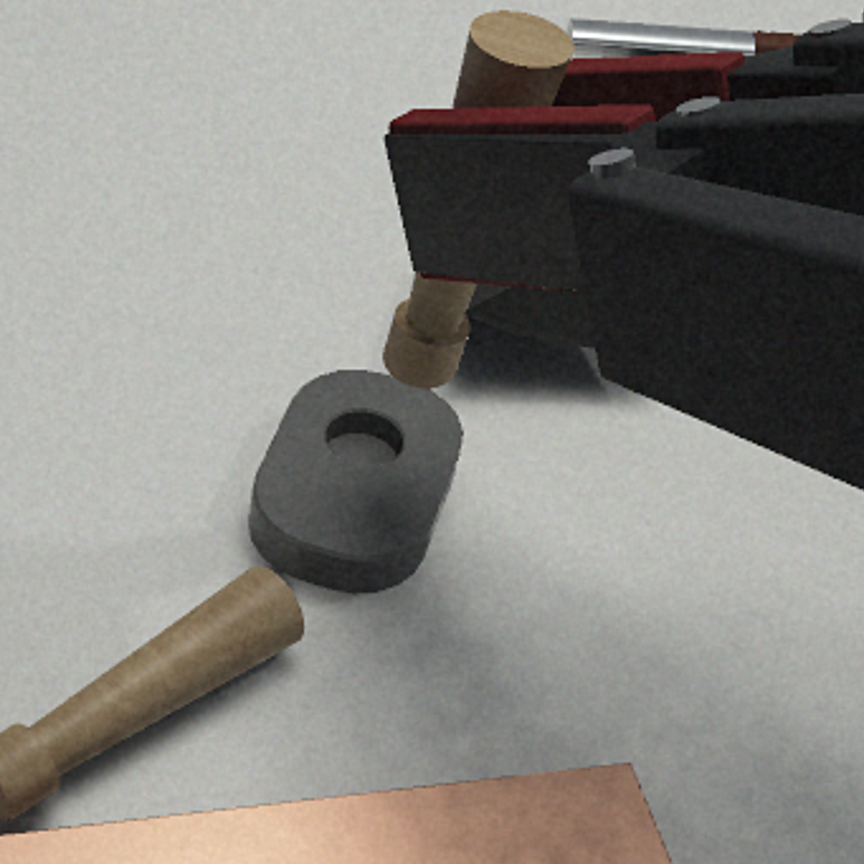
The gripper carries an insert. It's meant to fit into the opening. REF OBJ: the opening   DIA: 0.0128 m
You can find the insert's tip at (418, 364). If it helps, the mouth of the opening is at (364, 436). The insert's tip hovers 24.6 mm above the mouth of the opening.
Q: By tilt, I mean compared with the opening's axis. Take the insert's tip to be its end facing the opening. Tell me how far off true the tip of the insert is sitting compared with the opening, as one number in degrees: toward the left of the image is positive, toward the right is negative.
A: 4°
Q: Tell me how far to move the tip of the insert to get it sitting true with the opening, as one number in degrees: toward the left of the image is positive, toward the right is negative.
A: -4°
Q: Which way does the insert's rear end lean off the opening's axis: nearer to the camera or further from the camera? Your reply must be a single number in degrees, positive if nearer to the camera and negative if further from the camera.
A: -3
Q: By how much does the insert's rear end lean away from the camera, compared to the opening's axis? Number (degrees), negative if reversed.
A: 3
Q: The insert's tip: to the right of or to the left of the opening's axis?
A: right
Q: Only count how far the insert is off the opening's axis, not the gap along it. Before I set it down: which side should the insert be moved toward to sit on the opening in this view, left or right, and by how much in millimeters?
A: Left, 5.9 millimeters
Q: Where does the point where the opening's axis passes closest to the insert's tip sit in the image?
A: (386, 322)
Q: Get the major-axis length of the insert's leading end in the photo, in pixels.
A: 71 px
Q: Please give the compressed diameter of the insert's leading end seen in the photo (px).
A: 44 px
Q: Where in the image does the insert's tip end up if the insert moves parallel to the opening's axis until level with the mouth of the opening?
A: (393, 478)
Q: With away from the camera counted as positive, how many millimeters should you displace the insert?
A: 8.2 mm
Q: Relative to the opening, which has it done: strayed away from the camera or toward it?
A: toward
